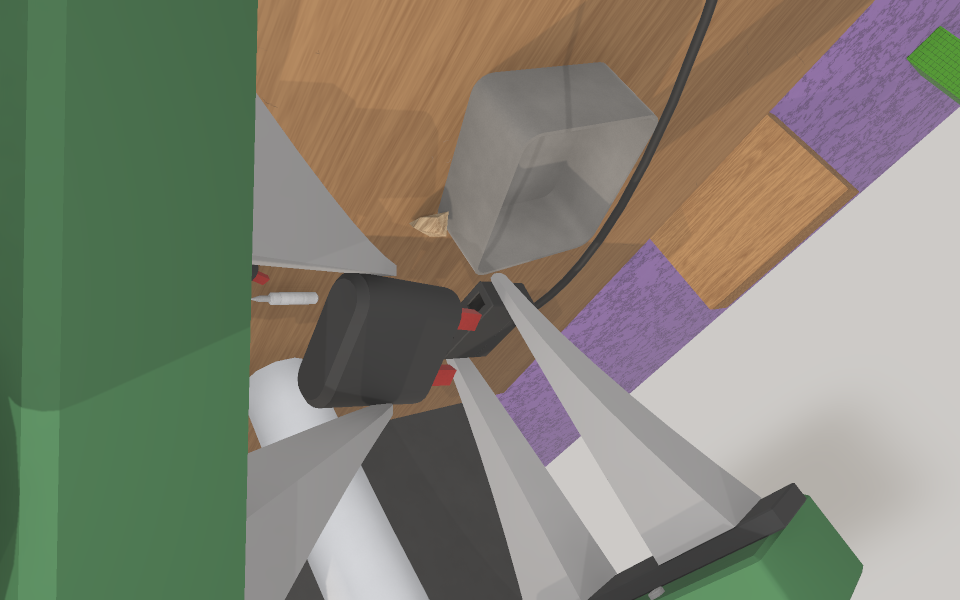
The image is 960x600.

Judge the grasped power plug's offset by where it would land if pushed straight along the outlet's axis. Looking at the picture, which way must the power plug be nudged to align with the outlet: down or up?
Up

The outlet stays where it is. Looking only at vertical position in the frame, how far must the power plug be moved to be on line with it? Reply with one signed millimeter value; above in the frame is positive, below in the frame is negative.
+9.8 mm

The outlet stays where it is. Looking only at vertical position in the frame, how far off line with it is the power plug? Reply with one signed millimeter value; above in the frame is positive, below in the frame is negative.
-9.8 mm

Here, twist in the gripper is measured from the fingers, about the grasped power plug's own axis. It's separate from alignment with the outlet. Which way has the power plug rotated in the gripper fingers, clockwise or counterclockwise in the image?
Clockwise

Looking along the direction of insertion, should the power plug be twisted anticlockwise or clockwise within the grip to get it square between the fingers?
anticlockwise

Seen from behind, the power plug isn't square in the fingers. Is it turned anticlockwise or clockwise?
clockwise

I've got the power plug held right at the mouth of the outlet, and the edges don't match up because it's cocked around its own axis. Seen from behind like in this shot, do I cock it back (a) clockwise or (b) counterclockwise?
a

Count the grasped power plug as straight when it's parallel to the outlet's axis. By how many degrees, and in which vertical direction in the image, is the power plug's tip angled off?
4.4° down

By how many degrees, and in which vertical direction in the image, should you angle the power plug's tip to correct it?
4.4° up

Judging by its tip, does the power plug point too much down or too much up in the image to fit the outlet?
down

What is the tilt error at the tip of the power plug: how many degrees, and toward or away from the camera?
8.6° away from the camera

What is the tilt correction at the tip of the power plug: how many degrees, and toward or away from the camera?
8.6° toward the camera

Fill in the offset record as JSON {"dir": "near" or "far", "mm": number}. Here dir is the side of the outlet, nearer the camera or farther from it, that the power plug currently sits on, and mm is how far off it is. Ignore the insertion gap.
{"dir": "near", "mm": 17.2}
